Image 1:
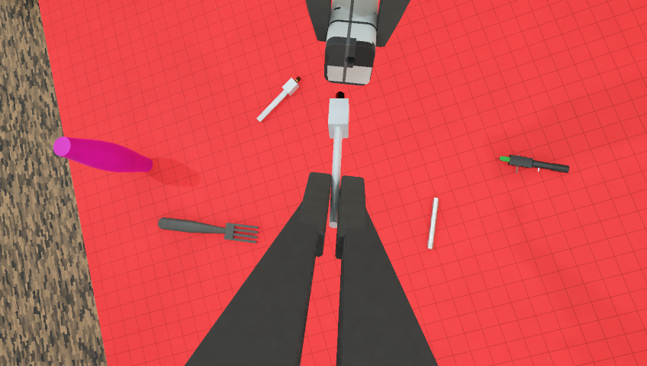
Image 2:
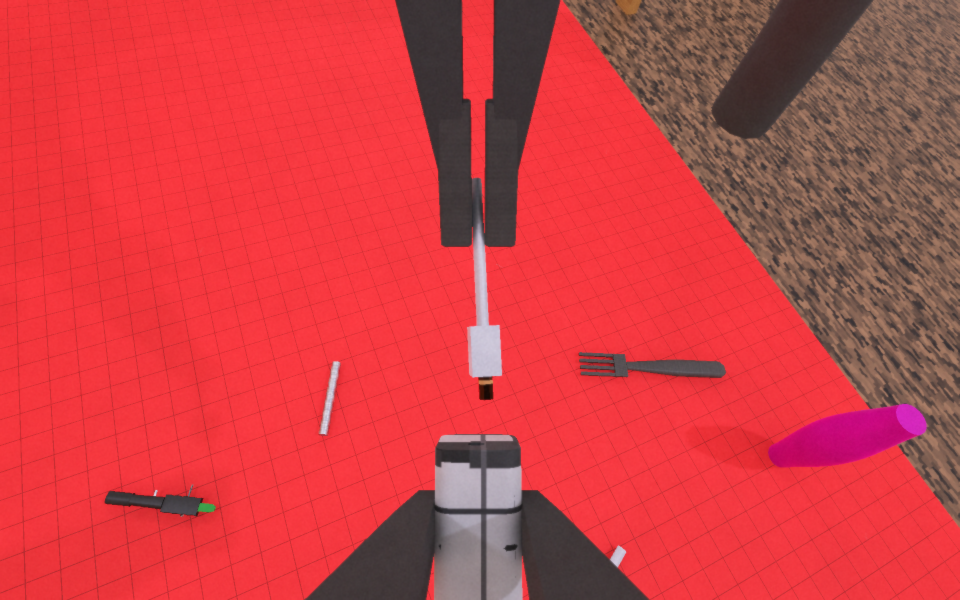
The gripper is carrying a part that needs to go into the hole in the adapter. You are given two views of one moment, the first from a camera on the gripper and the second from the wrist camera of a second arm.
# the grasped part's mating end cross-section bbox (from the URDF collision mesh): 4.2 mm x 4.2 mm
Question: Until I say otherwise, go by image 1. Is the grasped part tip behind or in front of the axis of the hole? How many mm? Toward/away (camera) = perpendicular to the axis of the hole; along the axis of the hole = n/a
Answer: behind, 11.5 mm
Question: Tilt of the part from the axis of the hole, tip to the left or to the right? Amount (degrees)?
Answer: left, 3 deg
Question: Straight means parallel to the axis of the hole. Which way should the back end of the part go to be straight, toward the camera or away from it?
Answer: Away from the camera, by 2°.
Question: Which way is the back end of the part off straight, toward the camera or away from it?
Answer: Toward the camera, by 2°.
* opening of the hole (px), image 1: (350, 60)
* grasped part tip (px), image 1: (340, 94)
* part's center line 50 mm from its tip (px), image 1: (335, 185)
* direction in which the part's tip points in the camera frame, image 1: [0.06, -0.87, 0.48]
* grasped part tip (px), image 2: (486, 399)
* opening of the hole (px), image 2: (476, 444)
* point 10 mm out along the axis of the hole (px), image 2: (476, 407)
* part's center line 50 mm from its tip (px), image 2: (478, 236)
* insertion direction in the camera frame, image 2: [0.00, 0.99, -0.10]
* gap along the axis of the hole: 11.1 mm
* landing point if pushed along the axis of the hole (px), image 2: (486, 436)
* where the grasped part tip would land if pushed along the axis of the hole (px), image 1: (342, 77)
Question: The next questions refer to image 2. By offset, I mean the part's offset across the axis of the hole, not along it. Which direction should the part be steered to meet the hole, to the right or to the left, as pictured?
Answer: It should be steered to the left.
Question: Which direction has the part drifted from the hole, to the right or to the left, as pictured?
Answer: It has drifted to the right.
